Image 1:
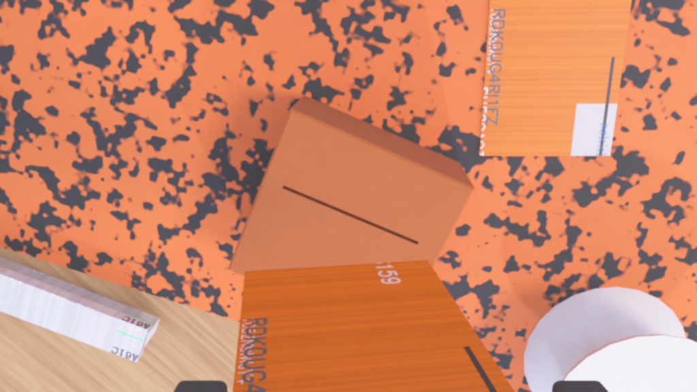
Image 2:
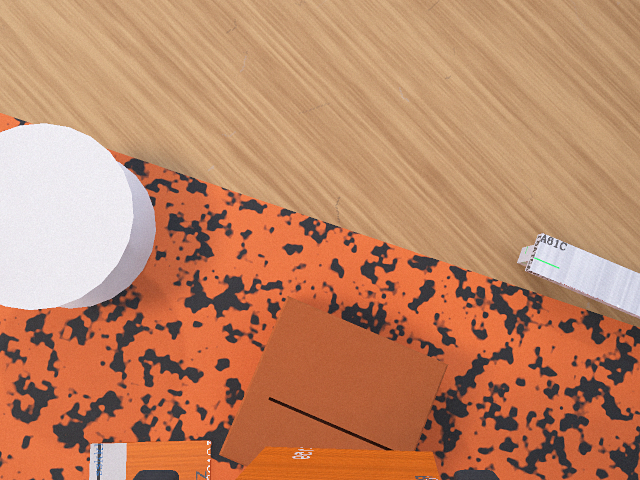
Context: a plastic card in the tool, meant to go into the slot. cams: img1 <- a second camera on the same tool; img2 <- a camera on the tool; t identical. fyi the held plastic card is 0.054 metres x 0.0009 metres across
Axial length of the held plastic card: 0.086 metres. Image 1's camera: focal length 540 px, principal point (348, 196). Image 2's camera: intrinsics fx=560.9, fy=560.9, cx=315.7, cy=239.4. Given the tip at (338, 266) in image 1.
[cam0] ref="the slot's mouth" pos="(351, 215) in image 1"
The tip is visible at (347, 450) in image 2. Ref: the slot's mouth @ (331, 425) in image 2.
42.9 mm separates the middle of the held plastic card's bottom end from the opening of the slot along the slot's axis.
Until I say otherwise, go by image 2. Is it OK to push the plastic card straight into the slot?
Not yet. Swing the plastic card's back end 11 degrees right, pivoting on its tip. Twist it 23 degrees clockwise, as seen from its back end. Shift the plastic card 1.9 mm left and 0.8 mm down in the image. Then guide it straight in.
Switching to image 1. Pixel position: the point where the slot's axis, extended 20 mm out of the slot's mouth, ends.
(348, 235)
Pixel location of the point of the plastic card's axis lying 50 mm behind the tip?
(366, 369)
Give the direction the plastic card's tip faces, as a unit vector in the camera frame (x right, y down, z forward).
[-0.14, -0.30, 0.94]
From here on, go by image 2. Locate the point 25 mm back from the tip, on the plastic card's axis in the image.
(340, 472)
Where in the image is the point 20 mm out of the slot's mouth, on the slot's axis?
(335, 436)
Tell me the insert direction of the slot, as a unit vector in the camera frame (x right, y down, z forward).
[-0.05, 0.12, 0.99]
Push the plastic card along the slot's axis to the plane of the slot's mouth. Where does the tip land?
(336, 422)
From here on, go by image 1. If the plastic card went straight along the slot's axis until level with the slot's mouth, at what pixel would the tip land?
(346, 217)
